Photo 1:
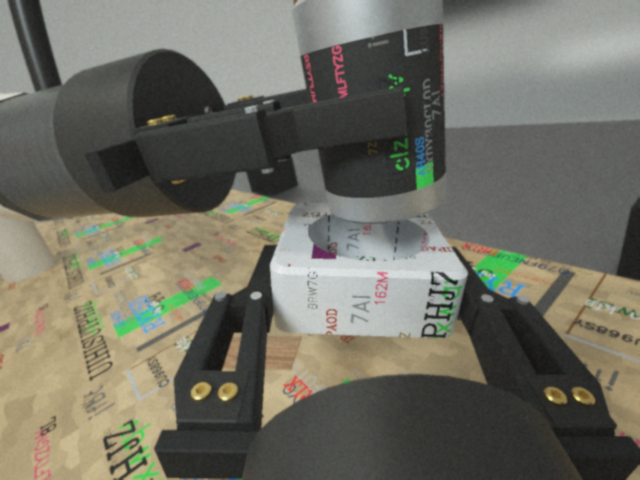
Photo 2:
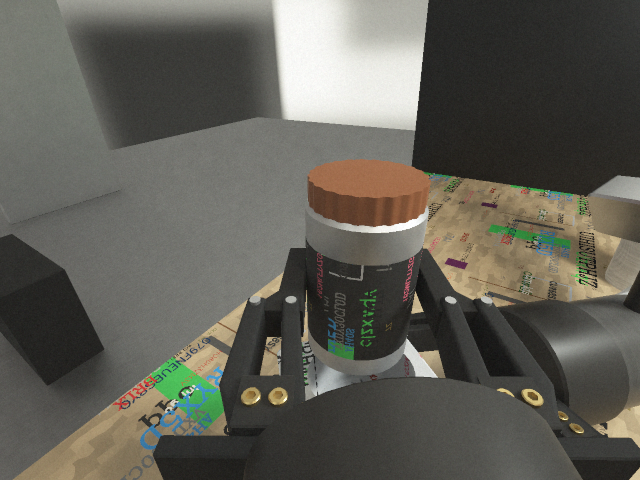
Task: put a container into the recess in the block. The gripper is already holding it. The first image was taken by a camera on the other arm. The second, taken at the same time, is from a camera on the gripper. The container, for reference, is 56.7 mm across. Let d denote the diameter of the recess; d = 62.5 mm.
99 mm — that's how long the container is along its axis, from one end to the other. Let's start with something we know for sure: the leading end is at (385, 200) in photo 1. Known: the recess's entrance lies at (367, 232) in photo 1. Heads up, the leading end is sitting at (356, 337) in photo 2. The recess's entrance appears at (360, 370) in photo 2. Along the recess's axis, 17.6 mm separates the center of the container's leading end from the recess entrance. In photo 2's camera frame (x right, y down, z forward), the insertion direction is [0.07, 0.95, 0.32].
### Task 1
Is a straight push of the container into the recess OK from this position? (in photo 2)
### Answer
No. Tilt the container's back end 5 deg to the left and 10 deg further from the camera, pivoting on its leading end. Move the container 7.5 mm nearer to the camera. Then guide it straight in.
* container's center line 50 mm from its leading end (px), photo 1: (373, 92)
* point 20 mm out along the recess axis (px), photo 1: (370, 195)
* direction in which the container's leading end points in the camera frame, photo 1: [0.19, 0.88, 0.44]
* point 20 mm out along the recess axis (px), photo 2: (358, 341)
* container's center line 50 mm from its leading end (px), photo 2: (361, 266)
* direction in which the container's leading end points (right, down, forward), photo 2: [0.00, 0.87, 0.48]
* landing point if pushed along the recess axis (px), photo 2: (357, 362)
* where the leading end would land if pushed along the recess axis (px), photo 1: (382, 233)
